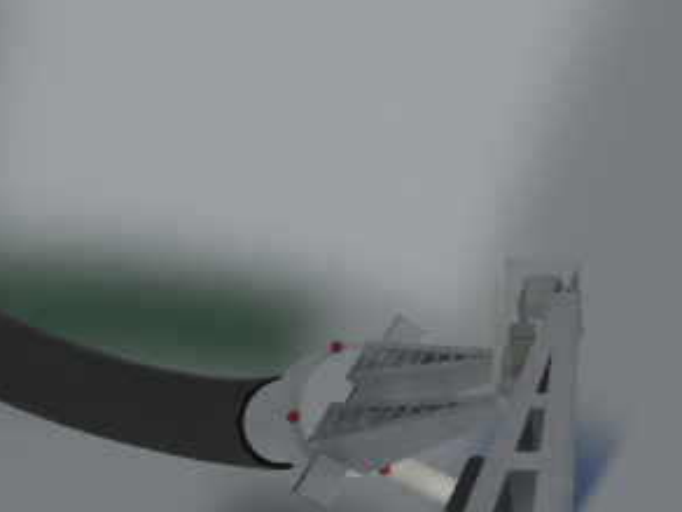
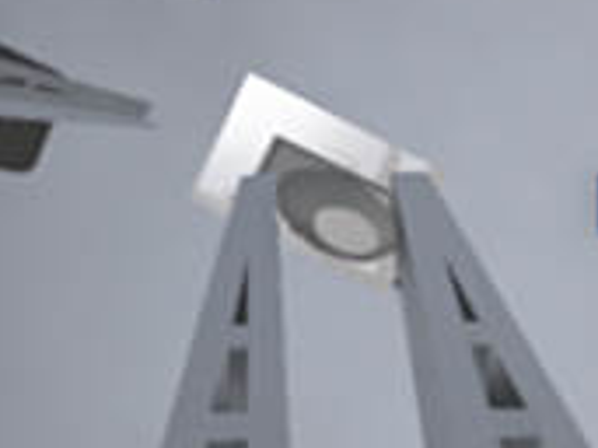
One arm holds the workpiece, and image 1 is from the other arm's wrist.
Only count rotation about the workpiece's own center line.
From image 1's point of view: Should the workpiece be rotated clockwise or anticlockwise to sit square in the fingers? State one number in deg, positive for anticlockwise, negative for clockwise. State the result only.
-27
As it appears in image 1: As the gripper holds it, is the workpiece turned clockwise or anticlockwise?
Anticlockwise
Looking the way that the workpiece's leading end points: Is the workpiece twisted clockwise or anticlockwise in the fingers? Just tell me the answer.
Clockwise
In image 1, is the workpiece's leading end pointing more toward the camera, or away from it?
Toward
